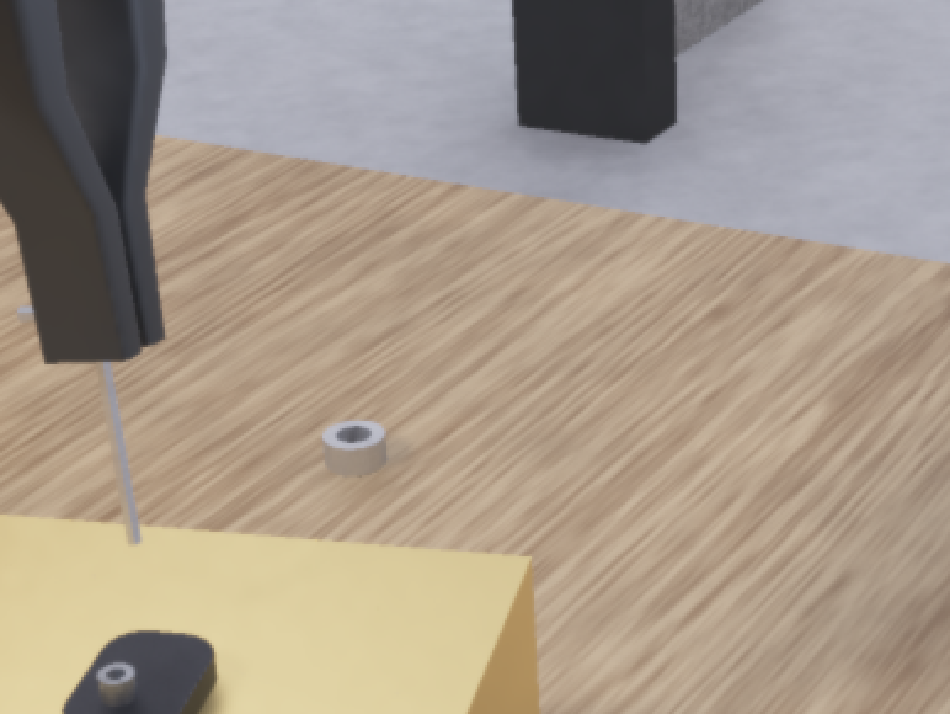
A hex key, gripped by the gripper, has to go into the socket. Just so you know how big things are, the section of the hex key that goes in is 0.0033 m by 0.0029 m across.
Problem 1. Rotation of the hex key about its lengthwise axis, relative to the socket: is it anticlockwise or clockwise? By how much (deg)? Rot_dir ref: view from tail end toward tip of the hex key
Unclear from this view: somewhere between 45° clockwise and 15° anticlockwise. A closer look or another angle would help.
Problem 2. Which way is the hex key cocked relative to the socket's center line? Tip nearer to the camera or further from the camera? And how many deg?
Nearer, 11°
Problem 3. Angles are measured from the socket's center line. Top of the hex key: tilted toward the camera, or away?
Away
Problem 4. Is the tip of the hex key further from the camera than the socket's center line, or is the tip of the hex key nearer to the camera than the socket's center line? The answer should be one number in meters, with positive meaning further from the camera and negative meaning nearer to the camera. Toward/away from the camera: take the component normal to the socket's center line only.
0.033
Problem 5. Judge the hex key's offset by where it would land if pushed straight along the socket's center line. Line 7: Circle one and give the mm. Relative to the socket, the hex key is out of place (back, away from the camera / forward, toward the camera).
Back, away from the camera, 33 mm
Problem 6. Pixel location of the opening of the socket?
[115, 673]
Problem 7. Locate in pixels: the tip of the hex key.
[134, 543]
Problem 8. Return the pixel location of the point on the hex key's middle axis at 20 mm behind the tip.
[118, 449]
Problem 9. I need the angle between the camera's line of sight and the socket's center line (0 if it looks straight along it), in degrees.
58°
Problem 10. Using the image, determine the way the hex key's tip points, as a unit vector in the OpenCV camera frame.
[0.16, 0.96, 0.23]
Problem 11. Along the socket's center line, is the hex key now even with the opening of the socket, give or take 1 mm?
No
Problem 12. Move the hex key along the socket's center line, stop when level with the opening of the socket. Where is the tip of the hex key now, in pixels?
[140, 581]
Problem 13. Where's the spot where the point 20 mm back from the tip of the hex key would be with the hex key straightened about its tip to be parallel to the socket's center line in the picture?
[123, 455]
